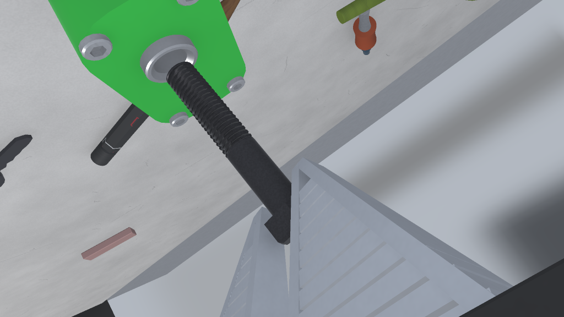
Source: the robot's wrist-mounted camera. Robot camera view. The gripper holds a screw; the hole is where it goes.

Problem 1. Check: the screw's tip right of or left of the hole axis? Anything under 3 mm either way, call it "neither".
neither

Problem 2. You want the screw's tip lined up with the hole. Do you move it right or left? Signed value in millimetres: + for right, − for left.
0

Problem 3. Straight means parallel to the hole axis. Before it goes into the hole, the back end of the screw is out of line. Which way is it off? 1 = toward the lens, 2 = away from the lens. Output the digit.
1

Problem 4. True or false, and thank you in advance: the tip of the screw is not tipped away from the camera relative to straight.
False

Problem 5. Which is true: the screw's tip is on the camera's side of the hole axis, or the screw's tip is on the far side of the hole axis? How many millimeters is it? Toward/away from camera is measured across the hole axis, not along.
Far side, 3 mm

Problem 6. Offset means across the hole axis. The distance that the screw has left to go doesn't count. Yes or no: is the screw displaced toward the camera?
No

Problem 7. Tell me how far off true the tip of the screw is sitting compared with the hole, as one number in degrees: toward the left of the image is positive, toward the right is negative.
7°

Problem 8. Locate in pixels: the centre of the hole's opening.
(173,65)

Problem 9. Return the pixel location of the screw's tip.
(179,73)

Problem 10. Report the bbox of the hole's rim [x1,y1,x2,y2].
[156, 52, 189, 77]

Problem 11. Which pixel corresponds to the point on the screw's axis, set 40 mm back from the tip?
(276,192)

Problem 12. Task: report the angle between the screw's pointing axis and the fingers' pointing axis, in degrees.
45°

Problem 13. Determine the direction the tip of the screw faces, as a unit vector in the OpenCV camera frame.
[-0.62, -0.73, 0.29]

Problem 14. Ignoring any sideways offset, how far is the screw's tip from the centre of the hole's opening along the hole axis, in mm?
1 mm

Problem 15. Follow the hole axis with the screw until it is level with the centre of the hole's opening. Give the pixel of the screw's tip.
(177,69)
